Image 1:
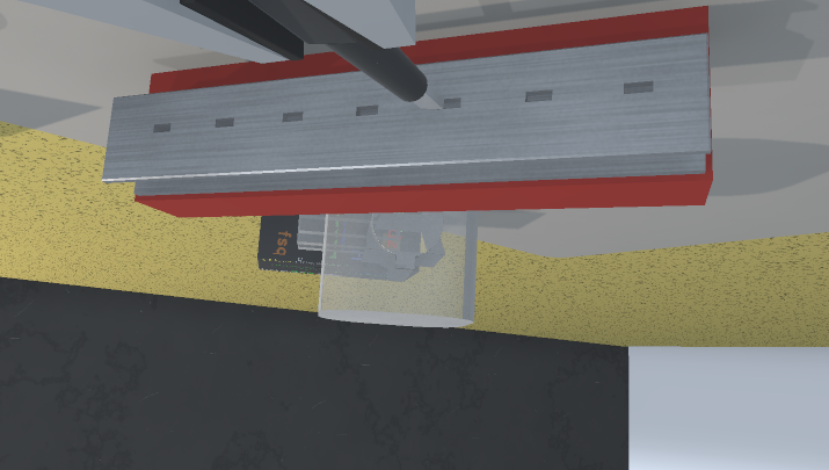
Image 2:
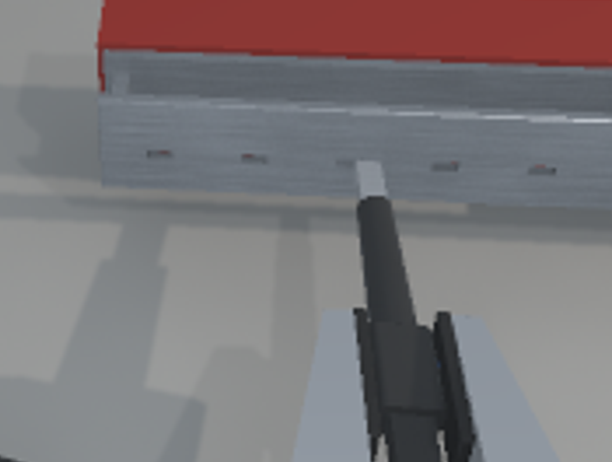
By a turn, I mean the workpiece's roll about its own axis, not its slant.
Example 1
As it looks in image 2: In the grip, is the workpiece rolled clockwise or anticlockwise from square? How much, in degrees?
6 deg clockwise

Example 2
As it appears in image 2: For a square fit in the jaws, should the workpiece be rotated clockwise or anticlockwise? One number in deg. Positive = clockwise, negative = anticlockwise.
-6
